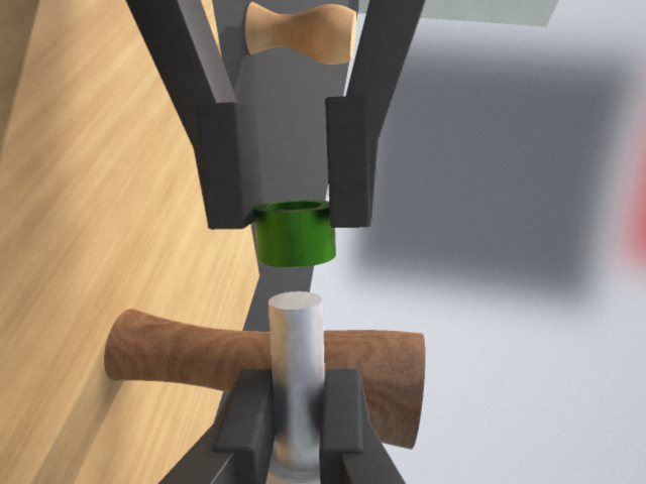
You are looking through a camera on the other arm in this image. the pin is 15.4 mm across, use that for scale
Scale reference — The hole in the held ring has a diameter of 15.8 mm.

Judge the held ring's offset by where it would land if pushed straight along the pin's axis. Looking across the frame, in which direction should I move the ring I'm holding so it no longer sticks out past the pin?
To the left.
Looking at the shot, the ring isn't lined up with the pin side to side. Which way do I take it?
Left
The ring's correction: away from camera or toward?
Toward the camera.
